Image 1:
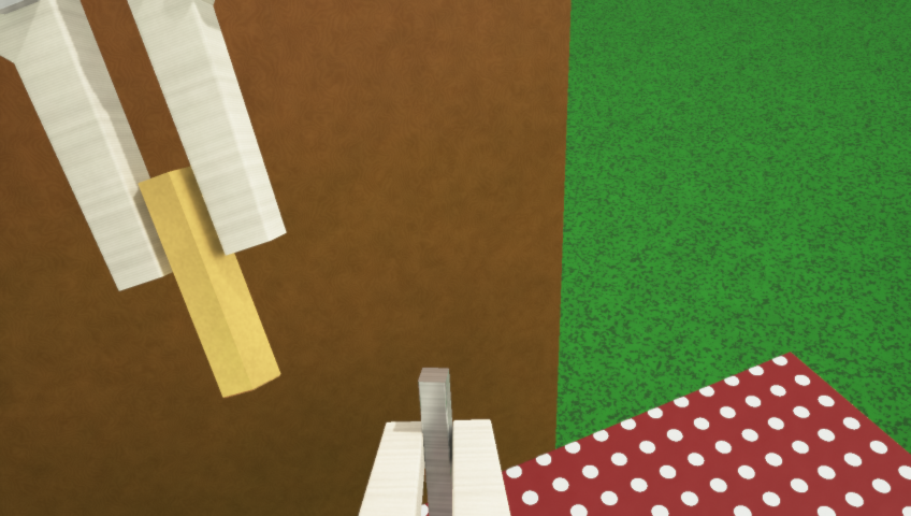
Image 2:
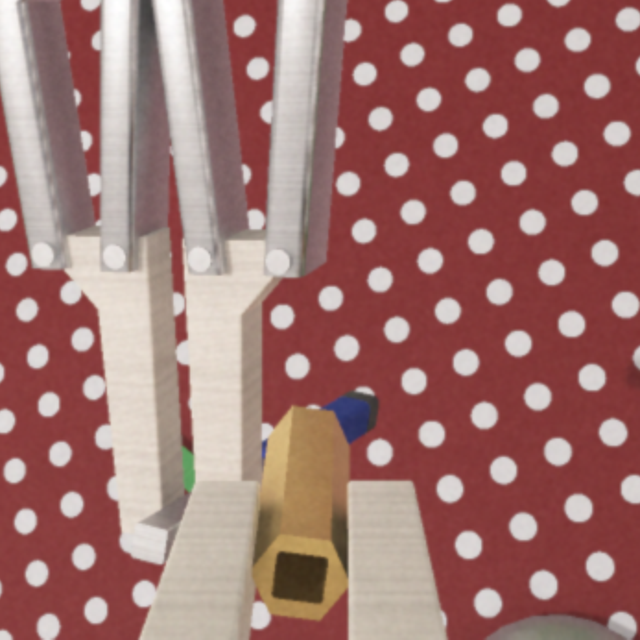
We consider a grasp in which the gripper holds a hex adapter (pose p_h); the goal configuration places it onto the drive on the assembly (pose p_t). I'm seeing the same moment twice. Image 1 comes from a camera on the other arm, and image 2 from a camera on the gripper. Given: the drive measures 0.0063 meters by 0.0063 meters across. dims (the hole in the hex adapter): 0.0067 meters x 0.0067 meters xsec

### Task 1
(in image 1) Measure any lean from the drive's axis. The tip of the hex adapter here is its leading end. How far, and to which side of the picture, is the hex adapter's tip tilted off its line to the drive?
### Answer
13° to the right

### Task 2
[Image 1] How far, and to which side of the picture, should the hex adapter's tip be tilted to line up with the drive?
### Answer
13° to the left

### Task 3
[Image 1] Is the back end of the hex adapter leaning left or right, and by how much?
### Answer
Left, 13°

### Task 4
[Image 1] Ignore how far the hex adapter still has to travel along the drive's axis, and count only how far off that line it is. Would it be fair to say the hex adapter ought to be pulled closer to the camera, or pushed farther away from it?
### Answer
pushed

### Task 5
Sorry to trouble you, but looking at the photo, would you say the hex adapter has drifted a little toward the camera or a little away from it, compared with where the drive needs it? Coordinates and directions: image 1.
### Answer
toward

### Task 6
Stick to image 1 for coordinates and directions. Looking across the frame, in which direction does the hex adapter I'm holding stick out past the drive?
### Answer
To the left.

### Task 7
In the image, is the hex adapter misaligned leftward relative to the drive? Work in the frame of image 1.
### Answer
Yes

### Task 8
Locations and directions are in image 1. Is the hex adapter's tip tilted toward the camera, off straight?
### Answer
Yes.

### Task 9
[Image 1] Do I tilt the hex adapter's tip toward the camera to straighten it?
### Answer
No.

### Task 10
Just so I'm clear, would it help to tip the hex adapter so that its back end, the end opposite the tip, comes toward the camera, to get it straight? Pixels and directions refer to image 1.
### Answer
Yes
